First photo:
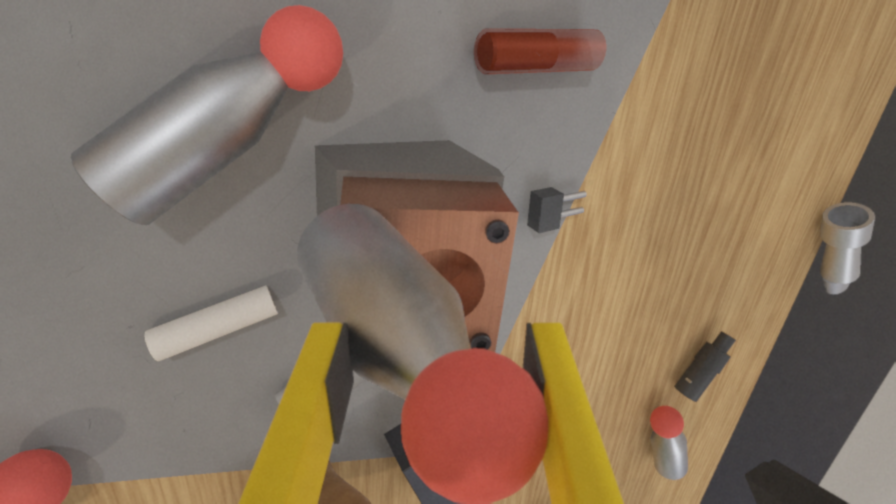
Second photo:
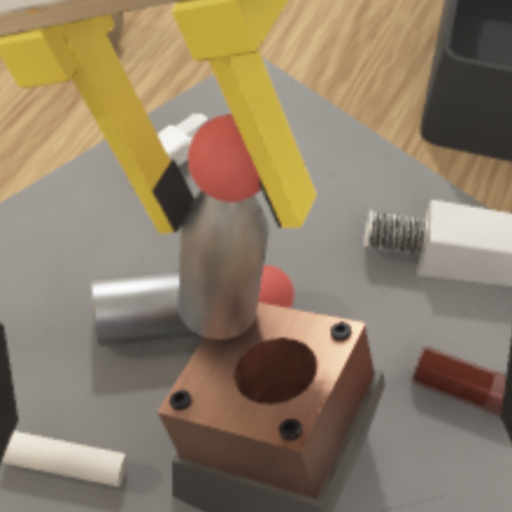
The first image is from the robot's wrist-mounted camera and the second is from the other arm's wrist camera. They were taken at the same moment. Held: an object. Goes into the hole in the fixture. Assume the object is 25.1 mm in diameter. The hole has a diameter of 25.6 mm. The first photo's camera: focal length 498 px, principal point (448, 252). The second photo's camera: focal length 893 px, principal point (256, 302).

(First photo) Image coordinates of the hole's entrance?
(441, 288)
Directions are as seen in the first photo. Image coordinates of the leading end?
(346, 249)
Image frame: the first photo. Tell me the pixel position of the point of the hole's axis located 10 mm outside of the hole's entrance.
(446, 308)
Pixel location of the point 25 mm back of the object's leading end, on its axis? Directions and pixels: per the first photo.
(381, 297)
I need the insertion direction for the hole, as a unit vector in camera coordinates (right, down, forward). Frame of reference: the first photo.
[-0.15, -0.46, 0.88]
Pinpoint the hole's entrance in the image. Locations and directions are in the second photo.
(275, 370)
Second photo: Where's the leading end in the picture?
(217, 307)
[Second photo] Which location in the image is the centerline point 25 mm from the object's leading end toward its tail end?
(222, 256)
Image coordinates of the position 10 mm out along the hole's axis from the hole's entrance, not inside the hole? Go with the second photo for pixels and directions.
(268, 348)
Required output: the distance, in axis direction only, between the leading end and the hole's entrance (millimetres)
5.0
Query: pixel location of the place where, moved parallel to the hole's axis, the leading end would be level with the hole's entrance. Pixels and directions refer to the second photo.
(221, 318)
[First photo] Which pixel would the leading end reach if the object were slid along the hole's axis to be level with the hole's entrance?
(347, 240)
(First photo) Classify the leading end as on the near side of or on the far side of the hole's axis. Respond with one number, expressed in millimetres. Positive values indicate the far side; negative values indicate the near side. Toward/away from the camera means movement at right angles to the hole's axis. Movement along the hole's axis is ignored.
-18.6
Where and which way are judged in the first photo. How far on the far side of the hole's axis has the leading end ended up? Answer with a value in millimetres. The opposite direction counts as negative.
-18.6
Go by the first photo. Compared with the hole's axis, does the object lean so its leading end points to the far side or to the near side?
near side
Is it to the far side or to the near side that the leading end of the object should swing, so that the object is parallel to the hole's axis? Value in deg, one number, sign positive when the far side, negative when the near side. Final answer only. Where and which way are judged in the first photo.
2
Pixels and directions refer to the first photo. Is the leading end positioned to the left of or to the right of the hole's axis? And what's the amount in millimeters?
24.0 mm left
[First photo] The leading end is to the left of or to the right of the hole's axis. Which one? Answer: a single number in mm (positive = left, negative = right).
24.0
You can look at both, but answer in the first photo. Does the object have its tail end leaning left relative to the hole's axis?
no
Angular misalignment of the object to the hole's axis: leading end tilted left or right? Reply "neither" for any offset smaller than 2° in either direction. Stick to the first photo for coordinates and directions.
left
